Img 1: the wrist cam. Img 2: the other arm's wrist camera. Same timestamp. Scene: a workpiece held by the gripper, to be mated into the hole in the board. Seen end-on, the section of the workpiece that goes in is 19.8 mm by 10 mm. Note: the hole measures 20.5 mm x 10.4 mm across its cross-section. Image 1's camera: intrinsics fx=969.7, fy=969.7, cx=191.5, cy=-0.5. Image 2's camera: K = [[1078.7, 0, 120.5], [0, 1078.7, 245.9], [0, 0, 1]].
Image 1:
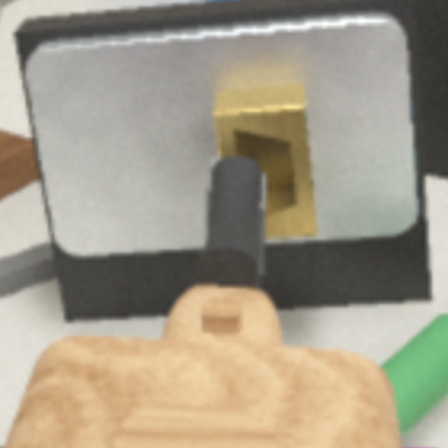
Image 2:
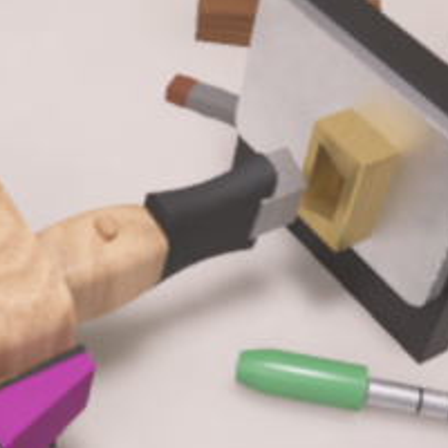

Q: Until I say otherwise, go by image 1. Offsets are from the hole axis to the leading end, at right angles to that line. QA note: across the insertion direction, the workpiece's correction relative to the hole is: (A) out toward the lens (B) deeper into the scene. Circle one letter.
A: A

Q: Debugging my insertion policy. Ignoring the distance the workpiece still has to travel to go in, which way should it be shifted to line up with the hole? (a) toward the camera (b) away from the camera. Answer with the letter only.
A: a

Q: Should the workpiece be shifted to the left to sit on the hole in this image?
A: No

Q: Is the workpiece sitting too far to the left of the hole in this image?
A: Yes

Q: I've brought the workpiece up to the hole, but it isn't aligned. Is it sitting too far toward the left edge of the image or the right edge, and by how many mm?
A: The left edge, 5 mm

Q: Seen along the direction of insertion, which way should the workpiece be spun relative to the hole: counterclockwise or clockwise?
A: It should be spun counterclockwise.
